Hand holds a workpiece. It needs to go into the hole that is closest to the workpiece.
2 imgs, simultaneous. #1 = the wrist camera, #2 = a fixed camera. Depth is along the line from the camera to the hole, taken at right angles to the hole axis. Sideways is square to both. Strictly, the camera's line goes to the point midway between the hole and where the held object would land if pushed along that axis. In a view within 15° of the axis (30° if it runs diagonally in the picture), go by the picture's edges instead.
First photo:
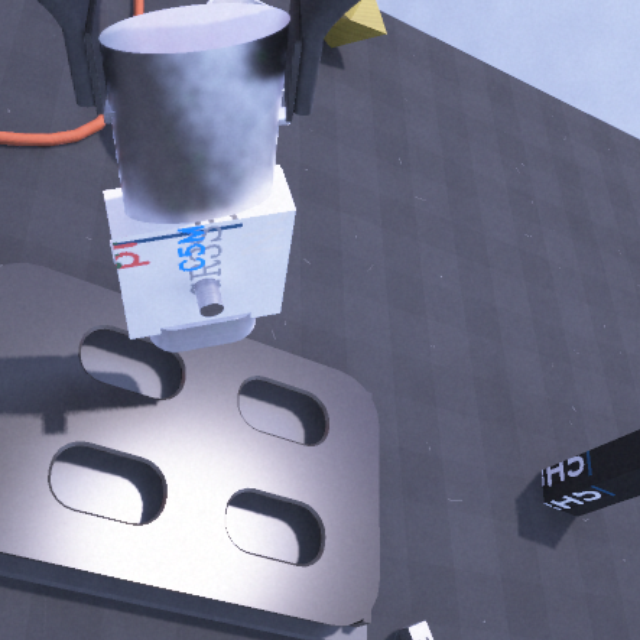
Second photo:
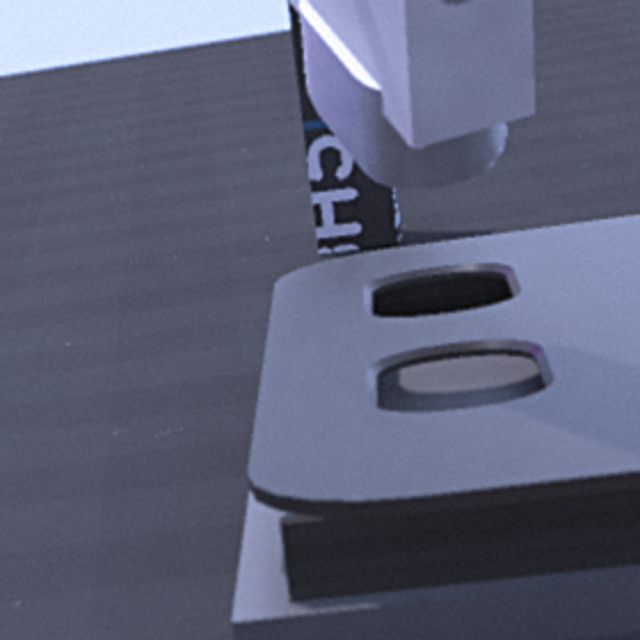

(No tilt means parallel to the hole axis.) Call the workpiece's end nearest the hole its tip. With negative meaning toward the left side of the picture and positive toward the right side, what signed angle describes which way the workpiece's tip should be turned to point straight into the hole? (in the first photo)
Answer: -21°
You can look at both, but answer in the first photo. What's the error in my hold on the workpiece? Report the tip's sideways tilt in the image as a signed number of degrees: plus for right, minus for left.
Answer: 21°
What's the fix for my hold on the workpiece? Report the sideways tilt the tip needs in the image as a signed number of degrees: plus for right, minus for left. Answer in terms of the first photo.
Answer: -21°
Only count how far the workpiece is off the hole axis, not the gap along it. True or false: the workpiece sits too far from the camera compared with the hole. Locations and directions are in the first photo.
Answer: True
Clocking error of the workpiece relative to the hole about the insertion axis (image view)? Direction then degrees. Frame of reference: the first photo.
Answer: CCW 19 deg
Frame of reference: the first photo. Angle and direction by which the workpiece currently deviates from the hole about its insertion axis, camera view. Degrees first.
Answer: 19° counterclockwise
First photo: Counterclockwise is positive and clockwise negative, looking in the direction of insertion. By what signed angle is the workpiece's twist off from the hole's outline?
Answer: +19°
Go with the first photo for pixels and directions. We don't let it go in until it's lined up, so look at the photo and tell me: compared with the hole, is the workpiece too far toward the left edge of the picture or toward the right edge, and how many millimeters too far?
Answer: Toward the right edge, 8 mm
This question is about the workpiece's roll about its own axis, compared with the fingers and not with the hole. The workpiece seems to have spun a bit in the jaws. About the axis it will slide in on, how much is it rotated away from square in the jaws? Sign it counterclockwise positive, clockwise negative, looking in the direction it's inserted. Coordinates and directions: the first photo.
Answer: 14°
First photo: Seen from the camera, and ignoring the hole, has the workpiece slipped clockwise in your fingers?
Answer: No
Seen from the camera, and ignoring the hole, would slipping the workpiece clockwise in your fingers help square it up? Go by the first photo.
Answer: Yes
